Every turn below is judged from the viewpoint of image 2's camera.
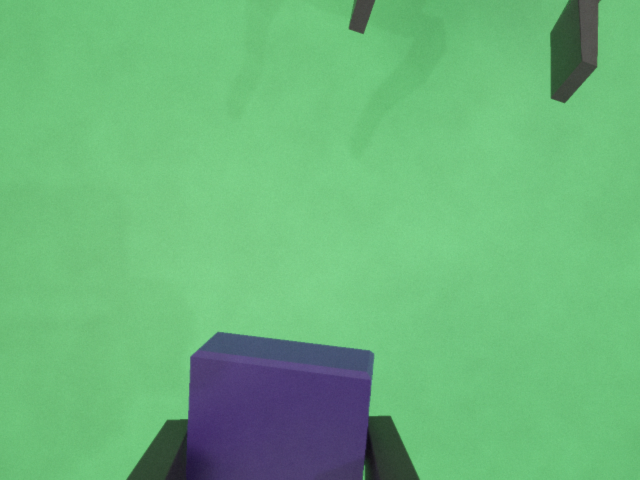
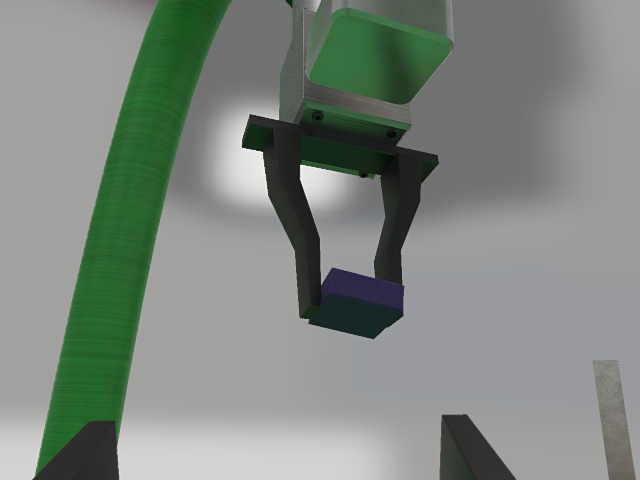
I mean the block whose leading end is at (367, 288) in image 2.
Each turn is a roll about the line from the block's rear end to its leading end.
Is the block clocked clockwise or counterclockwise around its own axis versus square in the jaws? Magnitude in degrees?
9.7 degrees clockwise
